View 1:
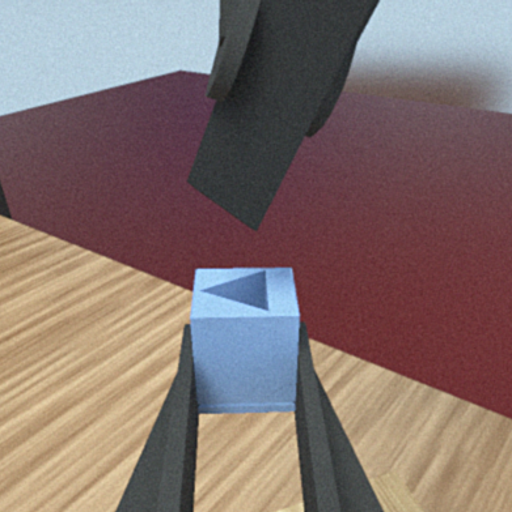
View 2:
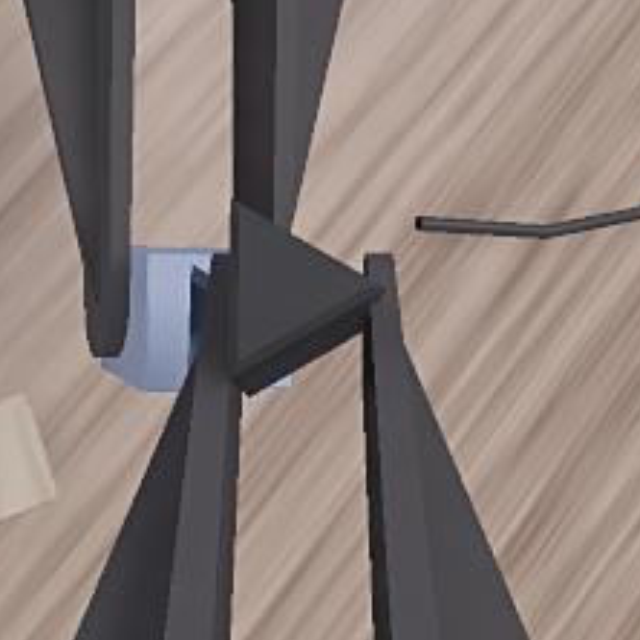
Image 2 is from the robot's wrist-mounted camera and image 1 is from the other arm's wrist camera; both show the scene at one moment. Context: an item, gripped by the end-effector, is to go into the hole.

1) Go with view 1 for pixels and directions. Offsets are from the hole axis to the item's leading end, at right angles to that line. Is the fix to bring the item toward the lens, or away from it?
Away from the lens, 0.8 mm.
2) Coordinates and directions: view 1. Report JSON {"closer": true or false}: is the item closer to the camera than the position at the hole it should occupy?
{"closer": true}
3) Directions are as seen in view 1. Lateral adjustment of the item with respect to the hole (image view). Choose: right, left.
Right
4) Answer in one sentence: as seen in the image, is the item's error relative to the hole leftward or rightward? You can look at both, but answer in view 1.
Its error is leftward.
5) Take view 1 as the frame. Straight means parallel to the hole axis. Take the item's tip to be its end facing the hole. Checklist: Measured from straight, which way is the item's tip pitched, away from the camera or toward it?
The tip is pitched 12° away from the camera.
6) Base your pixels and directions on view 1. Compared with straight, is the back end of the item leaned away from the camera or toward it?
Toward the camera
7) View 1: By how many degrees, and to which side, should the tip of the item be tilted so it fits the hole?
22° to the right
